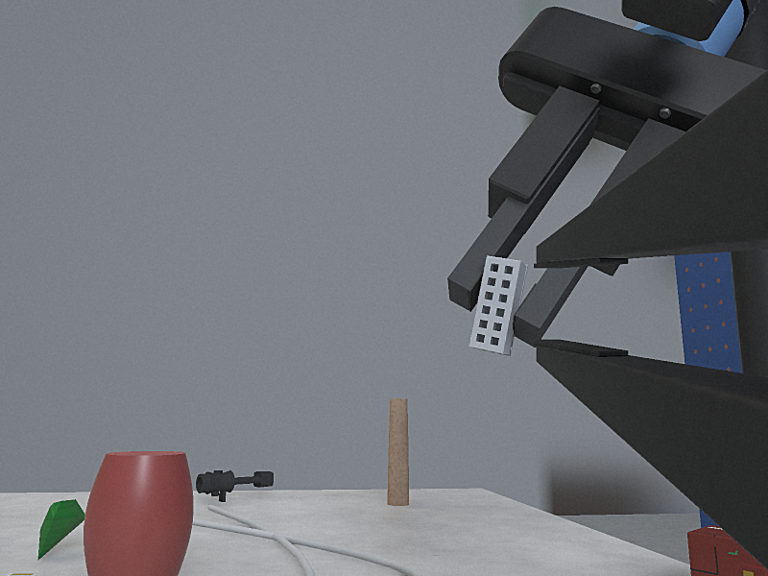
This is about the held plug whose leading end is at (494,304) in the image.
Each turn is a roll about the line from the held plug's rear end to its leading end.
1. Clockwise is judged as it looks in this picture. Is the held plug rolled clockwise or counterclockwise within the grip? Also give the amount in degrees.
counterclockwise, 18 degrees
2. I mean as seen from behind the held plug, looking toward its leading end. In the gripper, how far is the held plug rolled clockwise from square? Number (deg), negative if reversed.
18
